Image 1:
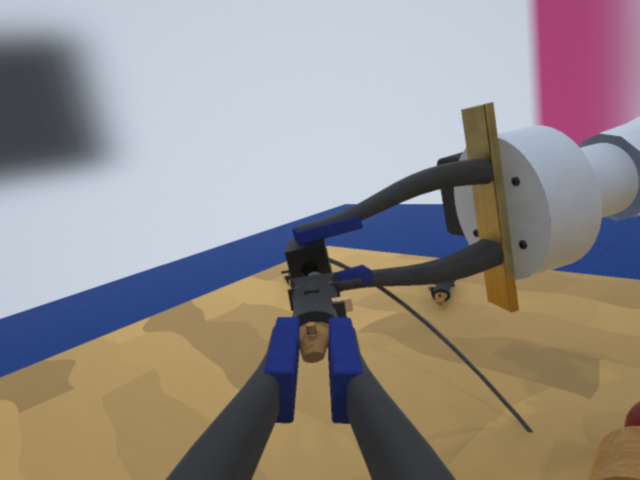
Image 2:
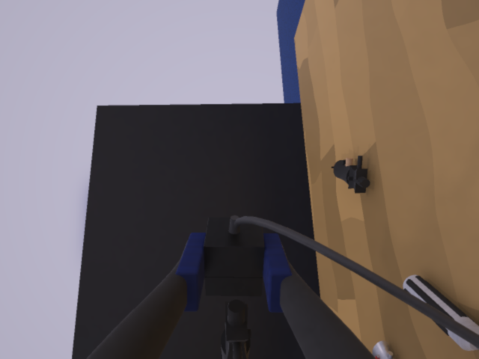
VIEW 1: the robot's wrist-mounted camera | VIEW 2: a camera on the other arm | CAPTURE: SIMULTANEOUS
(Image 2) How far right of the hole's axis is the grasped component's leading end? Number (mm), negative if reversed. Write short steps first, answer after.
Tip at (236, 305), hole at (234, 278)
Gap along the axis ≈ 13.4 mm
Pushed straight in, it lands at (236, 282)
Its miss has a component of 2.8 px right
Scale that way ≈ 2.4 px/mm
Offset = 2.8 / 2.4 = 1.2 mm
So: 1.2

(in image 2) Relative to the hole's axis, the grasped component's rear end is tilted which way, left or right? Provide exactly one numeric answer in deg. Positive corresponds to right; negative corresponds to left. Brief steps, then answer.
Tip at (236, 305)
30 mm back along its center line: (235, 351)
If it were straight, that would be at (235, 352)
The difference has a component of 0.5 px left
At about 2.11 px/mm, that's 0.5 / 2.11 = 0.2 mm
Its rear end leans asin(0.2 / 30) = 0° that way
So: 0
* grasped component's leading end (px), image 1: (314, 279)
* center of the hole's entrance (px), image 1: (309, 269)
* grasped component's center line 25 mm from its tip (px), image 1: (314, 298)
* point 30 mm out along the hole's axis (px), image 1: (309, 290)
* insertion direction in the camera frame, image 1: [-0.01, -0.22, 0.98]
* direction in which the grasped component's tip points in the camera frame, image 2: [0.02, -0.90, -0.44]
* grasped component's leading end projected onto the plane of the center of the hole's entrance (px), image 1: (314, 270)

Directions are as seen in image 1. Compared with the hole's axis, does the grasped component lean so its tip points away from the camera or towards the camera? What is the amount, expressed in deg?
0°
